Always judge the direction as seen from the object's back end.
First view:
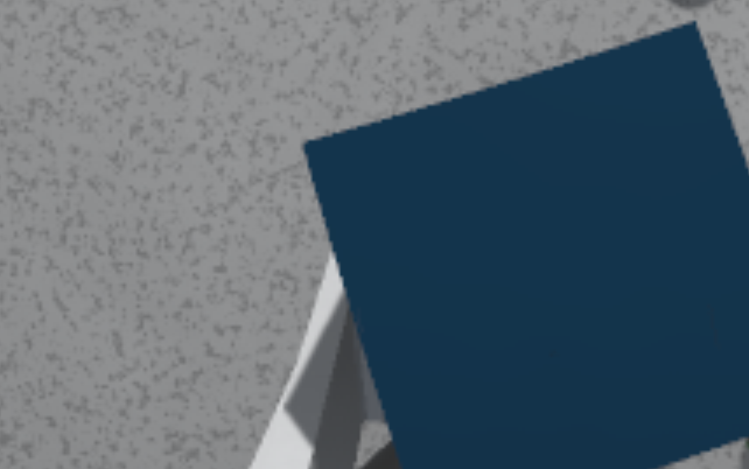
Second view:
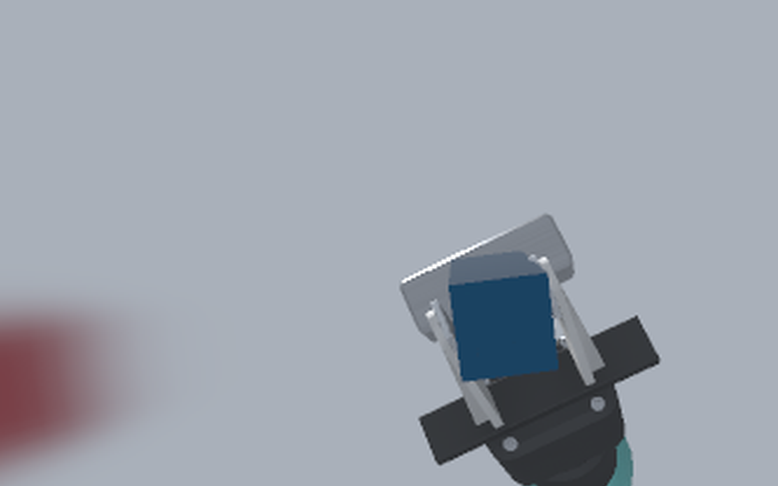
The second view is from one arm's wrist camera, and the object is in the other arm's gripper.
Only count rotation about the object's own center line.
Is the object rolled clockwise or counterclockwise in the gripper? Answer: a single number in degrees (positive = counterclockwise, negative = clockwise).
18

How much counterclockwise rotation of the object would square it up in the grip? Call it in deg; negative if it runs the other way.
-18

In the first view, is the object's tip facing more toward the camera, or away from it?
away
